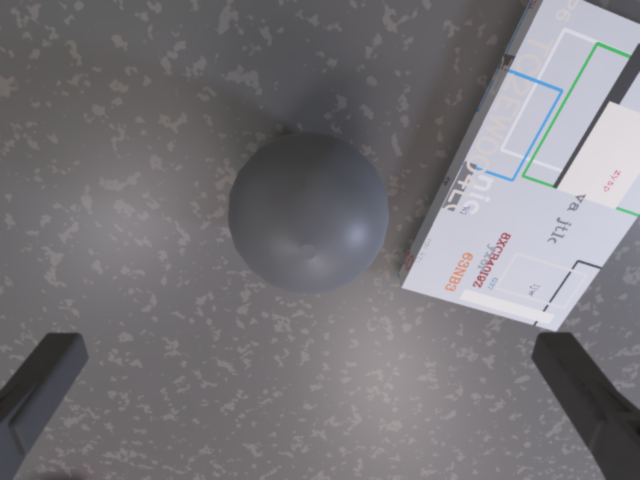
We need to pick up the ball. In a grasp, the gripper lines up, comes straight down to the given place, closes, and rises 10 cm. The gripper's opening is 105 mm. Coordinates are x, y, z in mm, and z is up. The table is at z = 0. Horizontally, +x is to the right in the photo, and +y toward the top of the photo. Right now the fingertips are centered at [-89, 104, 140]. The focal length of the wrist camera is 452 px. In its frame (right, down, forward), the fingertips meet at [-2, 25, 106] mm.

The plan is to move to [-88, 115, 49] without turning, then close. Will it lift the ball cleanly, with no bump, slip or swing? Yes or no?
No

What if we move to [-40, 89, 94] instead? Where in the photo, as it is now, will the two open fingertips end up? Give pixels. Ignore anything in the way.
[300, 289] and [605, 289]
